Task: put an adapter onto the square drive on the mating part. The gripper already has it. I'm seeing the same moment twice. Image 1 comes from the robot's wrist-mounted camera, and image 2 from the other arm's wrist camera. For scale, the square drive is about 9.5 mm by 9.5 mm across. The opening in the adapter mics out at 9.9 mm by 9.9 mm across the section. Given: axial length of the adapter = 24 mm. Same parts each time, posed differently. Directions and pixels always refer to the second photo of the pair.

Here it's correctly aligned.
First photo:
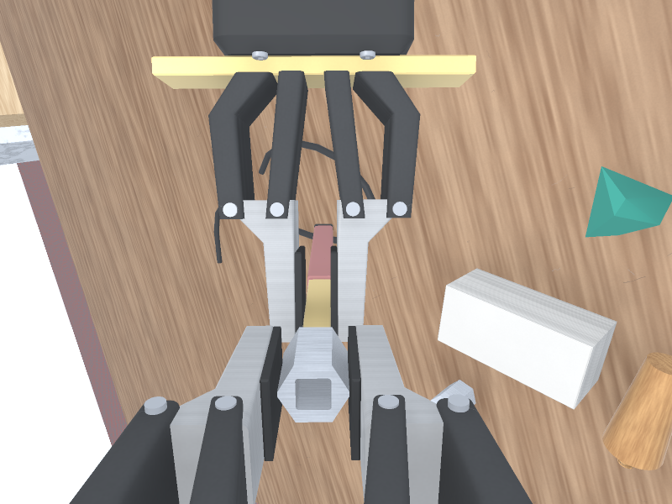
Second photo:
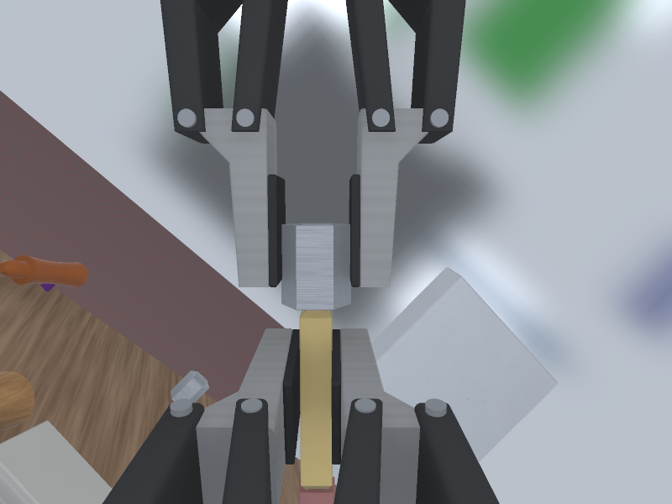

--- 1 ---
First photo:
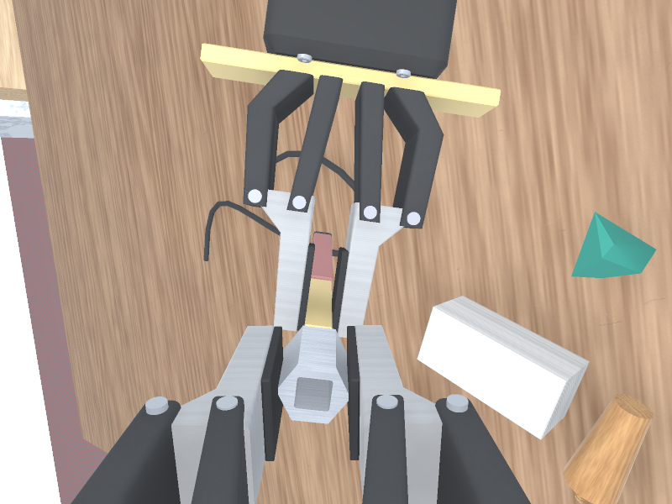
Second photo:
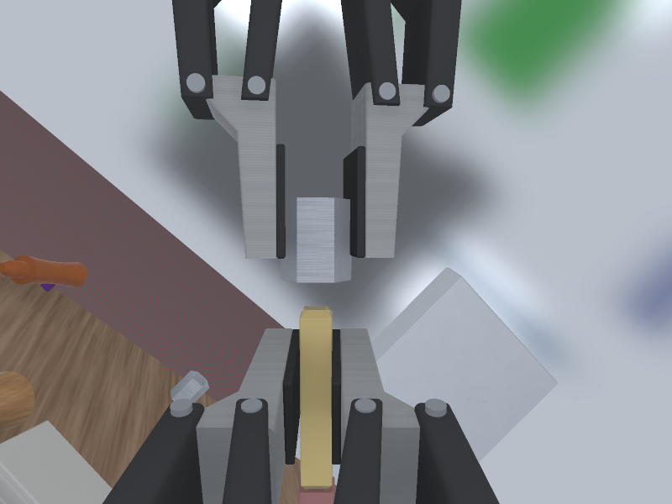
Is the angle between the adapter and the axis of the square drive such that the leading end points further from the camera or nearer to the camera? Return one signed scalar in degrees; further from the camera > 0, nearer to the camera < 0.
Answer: -2.7
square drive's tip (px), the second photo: [316, 308]
